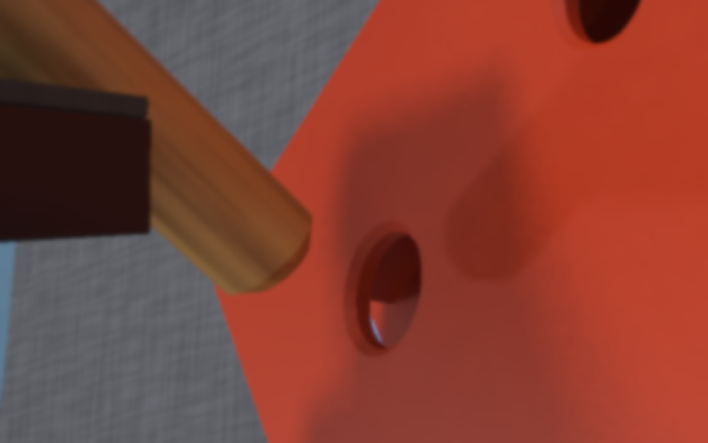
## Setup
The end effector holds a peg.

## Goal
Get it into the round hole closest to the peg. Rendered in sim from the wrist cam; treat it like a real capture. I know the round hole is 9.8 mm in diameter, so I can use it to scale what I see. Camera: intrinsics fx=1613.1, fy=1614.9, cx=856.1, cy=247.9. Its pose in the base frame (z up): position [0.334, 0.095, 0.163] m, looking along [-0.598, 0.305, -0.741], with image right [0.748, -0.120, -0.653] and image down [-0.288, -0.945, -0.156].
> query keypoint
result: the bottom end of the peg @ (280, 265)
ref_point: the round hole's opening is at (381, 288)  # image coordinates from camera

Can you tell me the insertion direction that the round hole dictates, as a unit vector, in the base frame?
[0.00, 0.00, -1.00]
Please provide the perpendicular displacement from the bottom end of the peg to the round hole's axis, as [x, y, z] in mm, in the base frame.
[-0.7, -0.4, 0.0]
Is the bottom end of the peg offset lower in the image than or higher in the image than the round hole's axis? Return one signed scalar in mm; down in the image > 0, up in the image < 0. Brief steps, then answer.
Tip at (280, 265), round hole at (381, 288)
Gap along the axis ≈ 9.4 mm
Pushed straight in, it lands at (386, 282)
Its miss has a component of 7.1 px up in the image
Scale that way ≈ 12.25 px/mm
Offset = 7.1 / 12.25 = 0.6 mm
=> -0.6
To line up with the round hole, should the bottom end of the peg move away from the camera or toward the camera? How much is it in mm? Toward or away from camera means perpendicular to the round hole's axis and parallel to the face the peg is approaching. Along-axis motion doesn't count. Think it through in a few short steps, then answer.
Tip at (280, 265), round hole at (381, 288)
Gap along the axis ≈ 9.4 mm
Pushed straight in, it lands at (386, 282)
Its miss has a component of 3.3 px toward the camera
Scale that way ≈ 6.74 px/mm
Offset = 3.3 / 6.74 = 0.5 mm
=> Away, 0.5 mm
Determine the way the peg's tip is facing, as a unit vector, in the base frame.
[-0.15, -0.52, -0.84]
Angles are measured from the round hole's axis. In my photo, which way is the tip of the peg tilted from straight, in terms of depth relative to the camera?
Toward the camera
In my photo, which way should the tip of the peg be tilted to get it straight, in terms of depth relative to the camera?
Away from the camera
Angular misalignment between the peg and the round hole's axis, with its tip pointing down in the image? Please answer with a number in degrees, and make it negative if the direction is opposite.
33
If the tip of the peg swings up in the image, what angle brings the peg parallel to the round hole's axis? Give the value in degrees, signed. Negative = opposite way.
33
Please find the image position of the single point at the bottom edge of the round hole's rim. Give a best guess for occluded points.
(371, 347)
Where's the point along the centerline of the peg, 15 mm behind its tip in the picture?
(136, 127)
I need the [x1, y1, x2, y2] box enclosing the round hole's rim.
[348, 229, 416, 347]
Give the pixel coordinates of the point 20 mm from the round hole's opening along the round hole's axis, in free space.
(142, 250)
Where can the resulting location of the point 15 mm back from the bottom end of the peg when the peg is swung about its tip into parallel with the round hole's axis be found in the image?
(86, 233)
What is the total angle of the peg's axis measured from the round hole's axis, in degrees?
33 degrees
